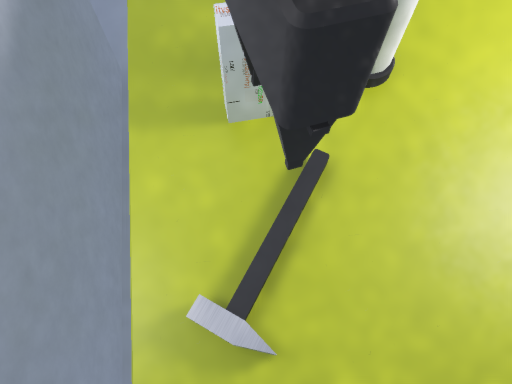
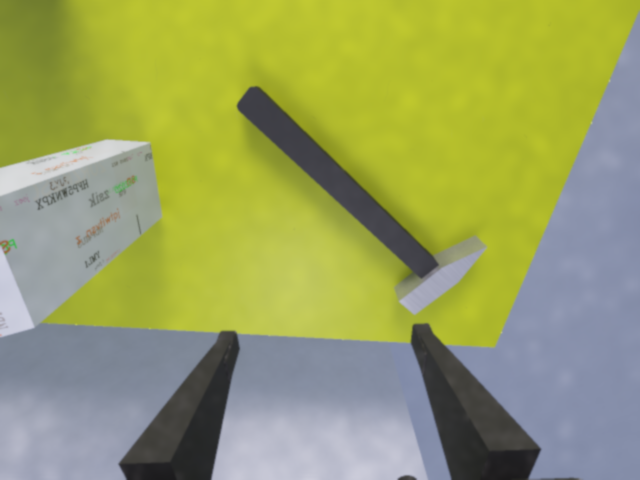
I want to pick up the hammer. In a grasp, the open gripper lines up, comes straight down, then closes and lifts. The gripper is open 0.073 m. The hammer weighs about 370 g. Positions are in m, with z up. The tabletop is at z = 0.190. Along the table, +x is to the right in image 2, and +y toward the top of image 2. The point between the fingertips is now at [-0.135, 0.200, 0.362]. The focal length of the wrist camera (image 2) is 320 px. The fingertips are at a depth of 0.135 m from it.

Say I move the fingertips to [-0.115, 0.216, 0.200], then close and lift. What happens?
It swings in the fingers, since they grip too far from its center of mass.
